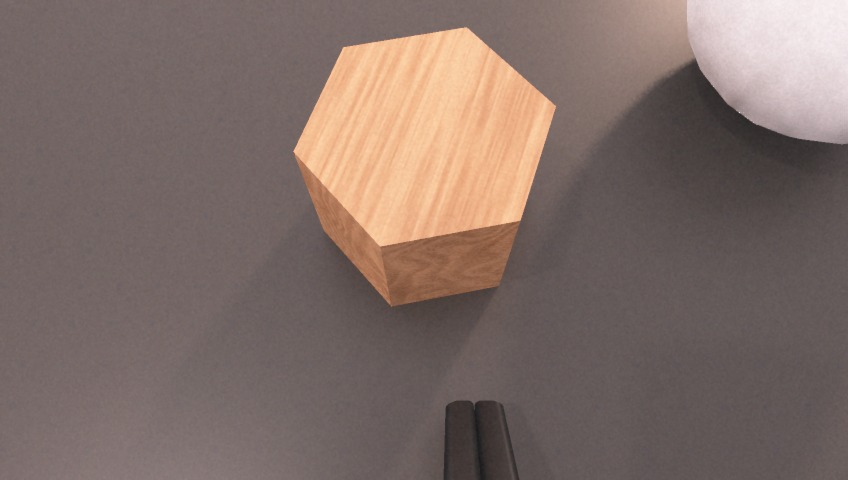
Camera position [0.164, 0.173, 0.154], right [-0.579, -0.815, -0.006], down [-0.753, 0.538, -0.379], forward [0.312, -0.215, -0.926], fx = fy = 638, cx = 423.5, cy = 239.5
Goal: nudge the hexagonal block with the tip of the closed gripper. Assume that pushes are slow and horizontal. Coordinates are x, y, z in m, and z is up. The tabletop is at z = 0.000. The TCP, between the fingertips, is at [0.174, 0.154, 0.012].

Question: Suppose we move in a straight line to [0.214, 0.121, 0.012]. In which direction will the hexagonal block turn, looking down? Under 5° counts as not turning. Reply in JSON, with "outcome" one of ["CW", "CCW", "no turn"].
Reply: {"outcome": "CCW"}
